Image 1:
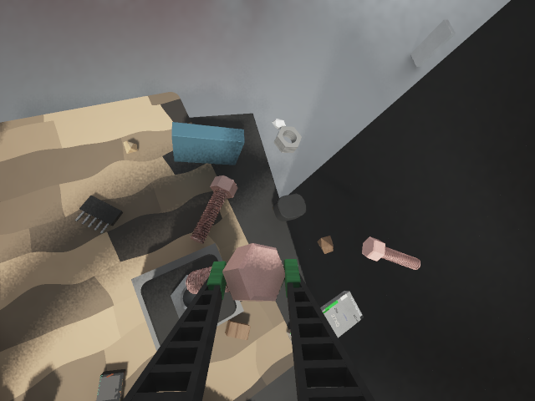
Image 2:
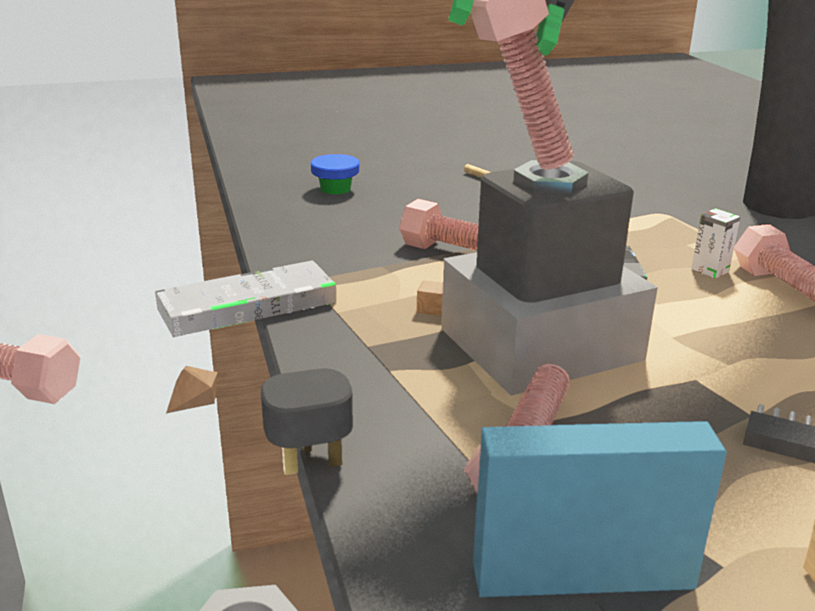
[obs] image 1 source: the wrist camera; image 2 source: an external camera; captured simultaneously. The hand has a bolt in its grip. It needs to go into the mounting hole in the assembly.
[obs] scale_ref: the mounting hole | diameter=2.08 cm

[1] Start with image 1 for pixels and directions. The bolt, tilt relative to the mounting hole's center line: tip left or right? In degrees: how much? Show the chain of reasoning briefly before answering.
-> Tip at (196, 282)
50 mm back along its center line: (226, 277)
If it were straight, that would be at (199, 281)
The difference has a component of 27.3 px right
At about 1.47 px/mm, that's 27.3 / 1.47 = 18.6 mm
Its rear end leans asin(18.6 / 50) = 22° that way, so its tip points left
Answer: Left, 22 deg
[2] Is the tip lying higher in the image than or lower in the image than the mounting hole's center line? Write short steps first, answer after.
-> Tip at (196, 282), mounting hole at (195, 297)
Gap along the axis ≈ 9.7 mm
Pushed straight in, it lands at (196, 282)
Its miss has a component of 14.8 px toward the top of the picture
Scale that way ≈ 1.21 px/mm
Offset = 14.8 / 1.21 = 12.2 mm
Answer: Higher
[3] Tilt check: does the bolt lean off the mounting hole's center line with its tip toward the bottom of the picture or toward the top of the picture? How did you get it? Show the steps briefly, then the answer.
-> Tip at (196, 282)
50 mm back along its center line: (226, 277)
If it were straight, that would be at (199, 281)
The difference has a component of 4.4 px toward the top of the picture
At about 1.52 px/mm, that's 4.4 / 1.52 = 2.9 mm
Its rear end leans asin(2.9 / 50) = 3° that way, so its tip points toward the bottom of the picture
Answer: Down
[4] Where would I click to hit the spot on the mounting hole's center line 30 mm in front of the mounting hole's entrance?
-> (196, 298)
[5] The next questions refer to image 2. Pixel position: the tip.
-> (556, 161)
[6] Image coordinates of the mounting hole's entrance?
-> (551, 170)
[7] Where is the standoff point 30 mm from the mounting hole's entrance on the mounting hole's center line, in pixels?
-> (556, 117)
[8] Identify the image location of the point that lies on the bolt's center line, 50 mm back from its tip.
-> (529, 75)
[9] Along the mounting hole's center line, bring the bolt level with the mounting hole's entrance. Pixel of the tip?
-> (554, 178)
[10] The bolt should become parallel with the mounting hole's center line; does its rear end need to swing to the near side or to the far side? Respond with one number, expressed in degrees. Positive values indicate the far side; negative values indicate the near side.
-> 7
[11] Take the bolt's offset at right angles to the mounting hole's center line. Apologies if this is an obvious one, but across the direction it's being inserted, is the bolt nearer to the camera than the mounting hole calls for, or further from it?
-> nearer
